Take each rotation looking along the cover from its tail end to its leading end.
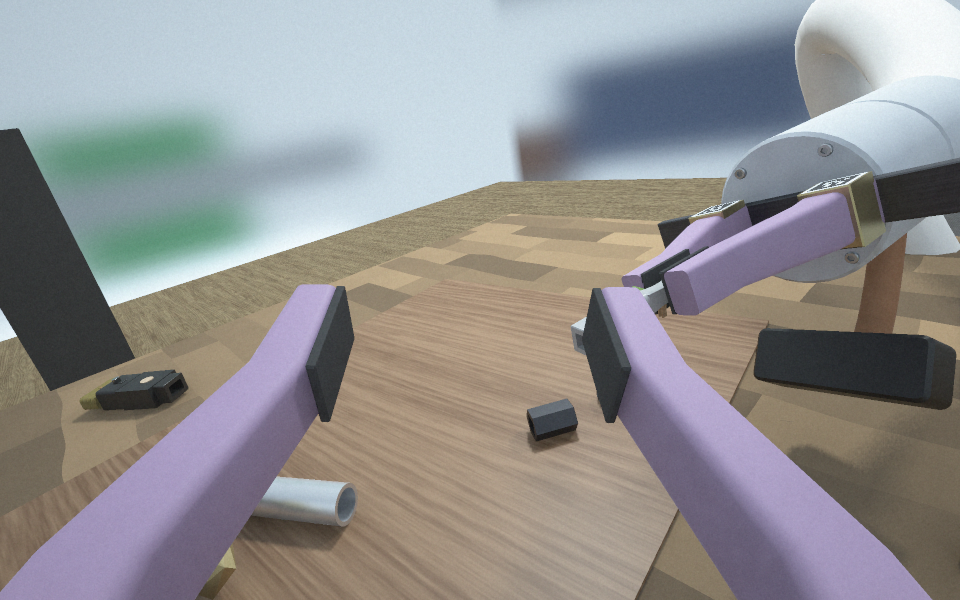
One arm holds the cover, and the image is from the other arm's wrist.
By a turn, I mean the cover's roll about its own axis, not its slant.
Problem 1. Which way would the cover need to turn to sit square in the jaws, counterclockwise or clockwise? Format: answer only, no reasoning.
Clockwise
